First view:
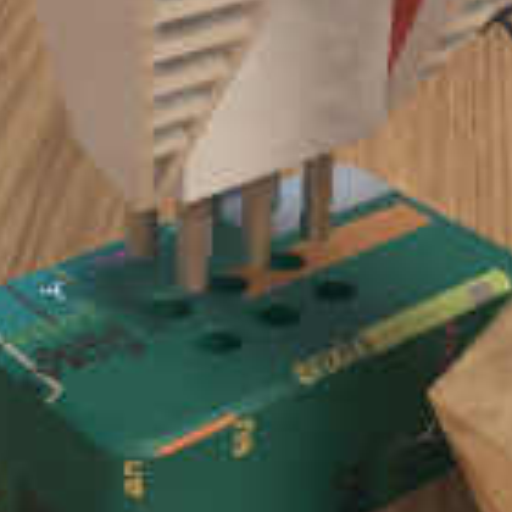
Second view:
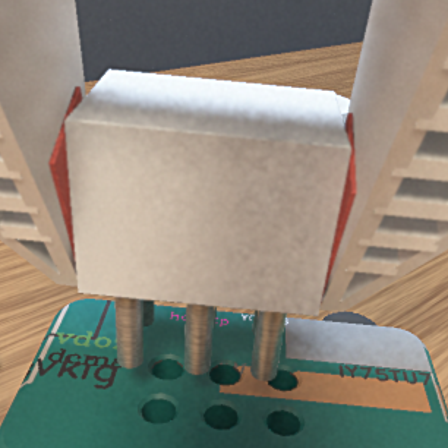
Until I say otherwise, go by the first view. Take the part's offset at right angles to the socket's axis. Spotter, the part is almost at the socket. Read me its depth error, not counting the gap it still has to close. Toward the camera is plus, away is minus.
+3.5 mm
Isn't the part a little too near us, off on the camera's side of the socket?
Yes
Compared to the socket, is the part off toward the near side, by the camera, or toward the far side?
Toward the near side, 3.5 mm.
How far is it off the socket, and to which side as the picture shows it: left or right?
3.8 mm to the left
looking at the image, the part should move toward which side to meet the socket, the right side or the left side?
the right side
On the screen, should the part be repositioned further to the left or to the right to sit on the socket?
It should be repositioned further to the right.
